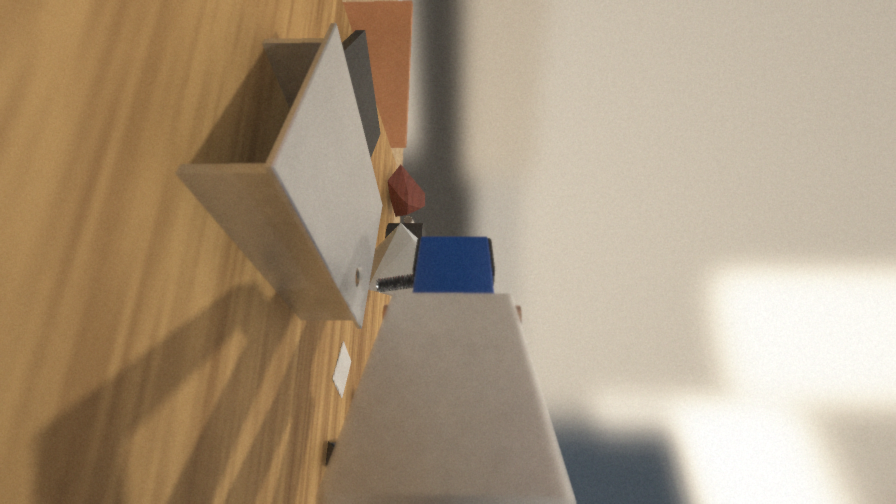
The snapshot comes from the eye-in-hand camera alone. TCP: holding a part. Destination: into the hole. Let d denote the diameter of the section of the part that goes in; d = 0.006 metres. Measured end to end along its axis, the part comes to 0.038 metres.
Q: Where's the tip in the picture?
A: x=378, y=285
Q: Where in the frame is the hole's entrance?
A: x=359, y=277
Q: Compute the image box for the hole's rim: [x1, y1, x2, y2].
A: [356, 268, 361, 287]
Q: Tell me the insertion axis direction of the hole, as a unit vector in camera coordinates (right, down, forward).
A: [-1.00, 0.00, 0.03]
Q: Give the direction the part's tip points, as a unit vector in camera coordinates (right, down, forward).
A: [-0.98, 0.15, 0.15]
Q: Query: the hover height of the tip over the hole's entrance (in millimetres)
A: 7
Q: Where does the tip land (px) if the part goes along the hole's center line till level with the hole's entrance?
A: x=360, y=285
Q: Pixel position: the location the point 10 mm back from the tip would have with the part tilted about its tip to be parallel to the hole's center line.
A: x=403, y=285
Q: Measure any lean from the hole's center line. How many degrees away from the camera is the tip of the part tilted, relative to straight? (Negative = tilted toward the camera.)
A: 8°
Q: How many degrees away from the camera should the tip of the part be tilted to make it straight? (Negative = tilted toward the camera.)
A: -8°
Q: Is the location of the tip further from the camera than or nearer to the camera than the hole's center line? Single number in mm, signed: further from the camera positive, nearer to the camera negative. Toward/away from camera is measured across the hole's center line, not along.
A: 3
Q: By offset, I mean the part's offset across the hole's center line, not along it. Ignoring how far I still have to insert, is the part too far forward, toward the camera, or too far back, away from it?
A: It's too far back.
